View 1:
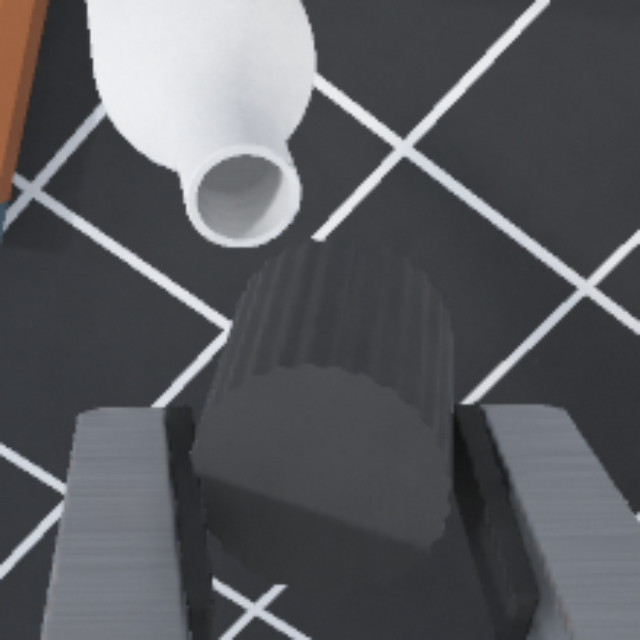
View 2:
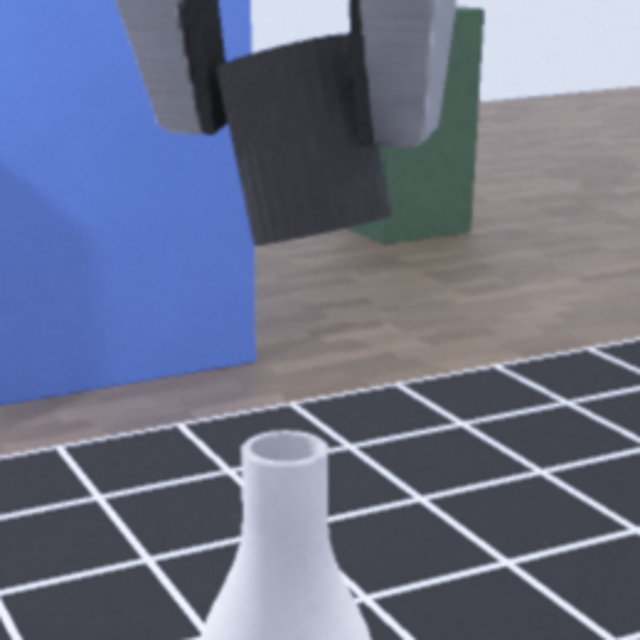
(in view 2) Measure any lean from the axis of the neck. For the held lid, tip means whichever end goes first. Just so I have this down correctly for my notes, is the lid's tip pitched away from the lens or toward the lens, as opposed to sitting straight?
Toward
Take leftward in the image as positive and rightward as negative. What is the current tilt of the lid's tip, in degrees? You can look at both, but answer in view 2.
-12°
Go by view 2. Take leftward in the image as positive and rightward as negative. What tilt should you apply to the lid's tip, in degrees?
12°
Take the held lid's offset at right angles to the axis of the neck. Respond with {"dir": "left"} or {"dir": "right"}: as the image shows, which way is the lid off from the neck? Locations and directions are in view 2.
{"dir": "right"}
